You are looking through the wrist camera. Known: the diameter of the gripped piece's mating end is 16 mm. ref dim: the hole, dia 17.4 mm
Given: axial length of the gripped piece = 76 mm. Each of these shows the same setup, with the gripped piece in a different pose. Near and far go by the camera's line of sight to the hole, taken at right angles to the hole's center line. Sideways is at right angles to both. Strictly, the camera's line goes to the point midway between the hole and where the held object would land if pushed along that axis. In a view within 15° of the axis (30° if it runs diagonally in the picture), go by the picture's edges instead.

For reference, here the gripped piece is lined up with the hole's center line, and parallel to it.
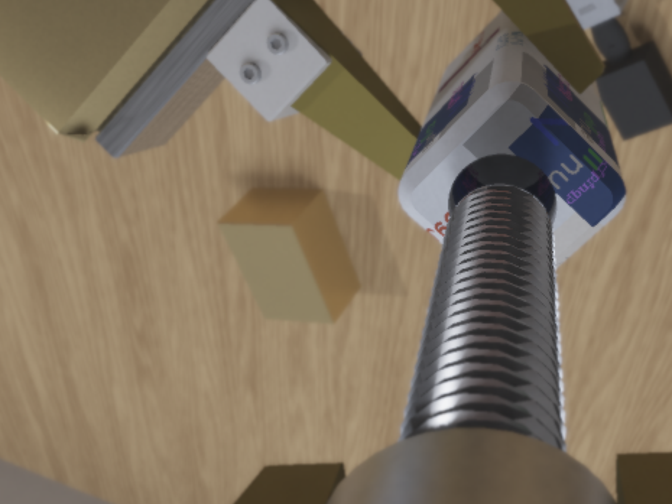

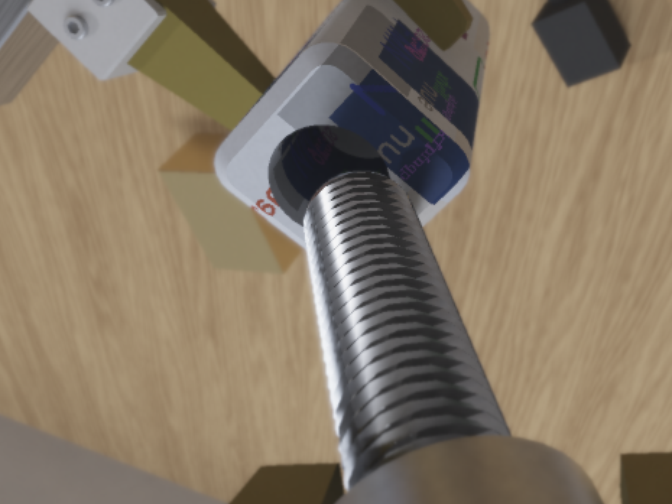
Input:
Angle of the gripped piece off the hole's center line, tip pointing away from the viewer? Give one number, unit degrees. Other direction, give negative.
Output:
8
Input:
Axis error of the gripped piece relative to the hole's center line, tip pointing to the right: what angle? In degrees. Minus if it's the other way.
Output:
-15

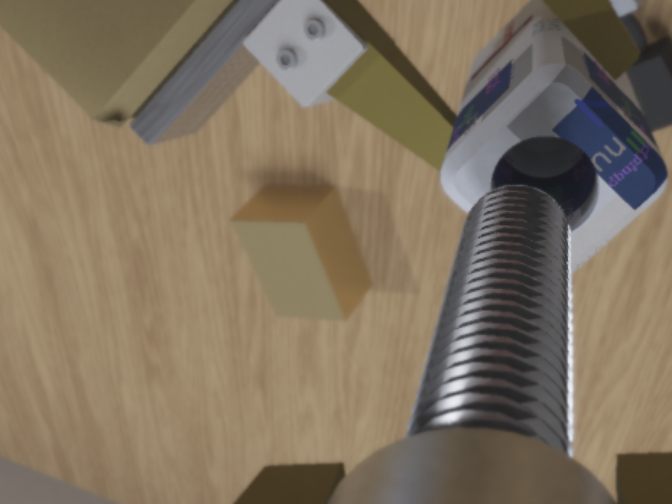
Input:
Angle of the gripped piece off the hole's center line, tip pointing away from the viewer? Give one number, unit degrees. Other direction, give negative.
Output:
0
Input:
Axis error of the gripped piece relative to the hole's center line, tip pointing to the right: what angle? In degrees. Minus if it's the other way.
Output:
2

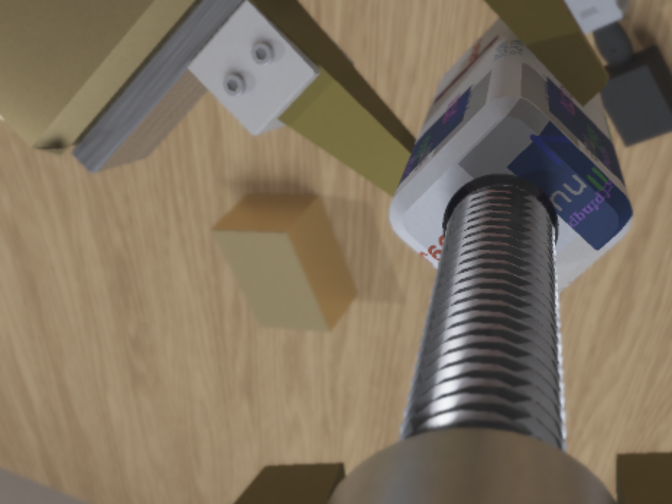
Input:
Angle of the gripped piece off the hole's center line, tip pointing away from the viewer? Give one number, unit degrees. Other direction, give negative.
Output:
0
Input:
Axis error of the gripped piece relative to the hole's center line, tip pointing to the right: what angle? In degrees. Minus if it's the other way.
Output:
0

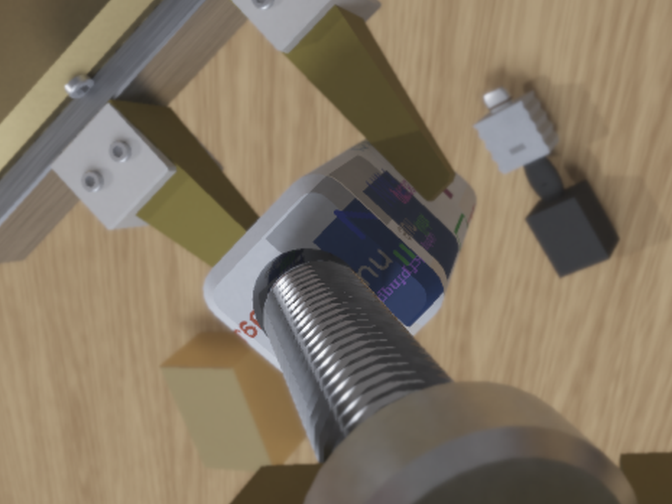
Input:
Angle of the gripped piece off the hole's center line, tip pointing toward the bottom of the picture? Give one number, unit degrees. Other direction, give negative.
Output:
1
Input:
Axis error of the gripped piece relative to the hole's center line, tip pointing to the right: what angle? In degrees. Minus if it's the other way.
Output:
-23

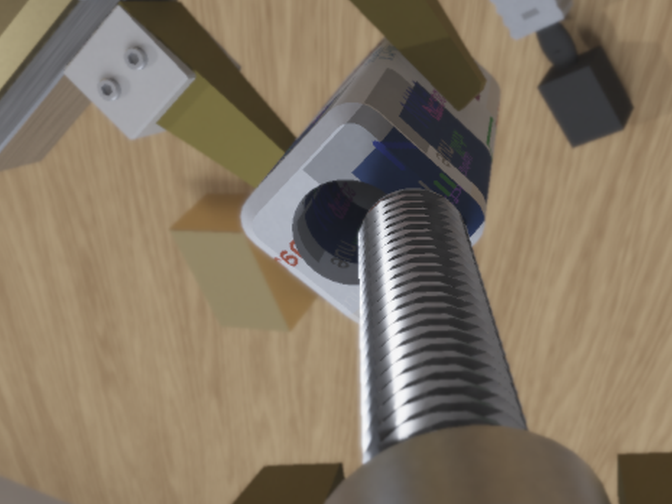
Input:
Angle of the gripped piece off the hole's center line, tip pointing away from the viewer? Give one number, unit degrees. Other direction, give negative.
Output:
5
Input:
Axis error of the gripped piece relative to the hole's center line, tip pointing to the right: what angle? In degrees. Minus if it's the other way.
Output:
-10

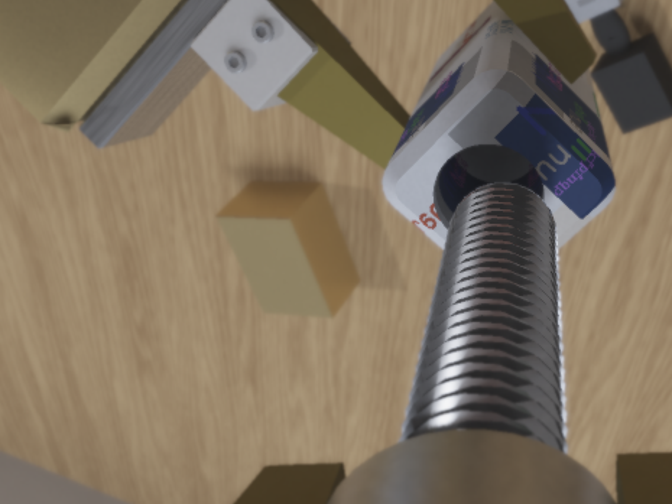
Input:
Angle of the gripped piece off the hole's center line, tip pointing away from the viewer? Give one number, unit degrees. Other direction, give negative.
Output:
0
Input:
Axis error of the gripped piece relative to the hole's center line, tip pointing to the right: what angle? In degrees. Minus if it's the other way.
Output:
0

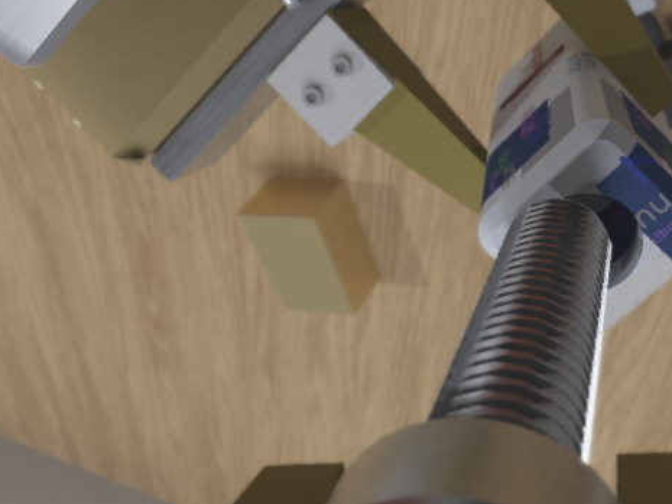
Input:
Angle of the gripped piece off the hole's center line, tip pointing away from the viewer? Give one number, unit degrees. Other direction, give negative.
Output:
5
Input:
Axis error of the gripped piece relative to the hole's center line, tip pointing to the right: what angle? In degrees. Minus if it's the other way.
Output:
7
